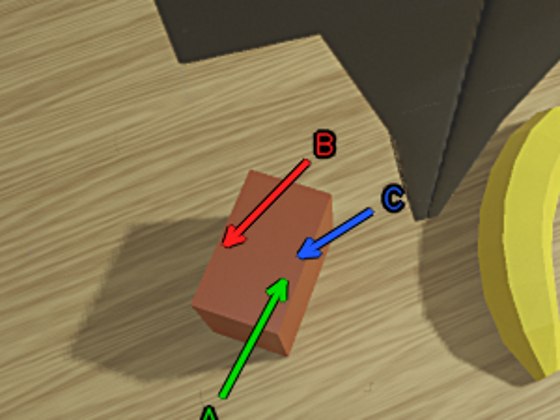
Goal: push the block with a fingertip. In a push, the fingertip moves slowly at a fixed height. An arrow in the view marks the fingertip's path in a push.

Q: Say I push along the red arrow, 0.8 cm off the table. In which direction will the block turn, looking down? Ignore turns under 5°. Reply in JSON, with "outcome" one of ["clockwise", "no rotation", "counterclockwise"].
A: {"outcome": "counterclockwise"}
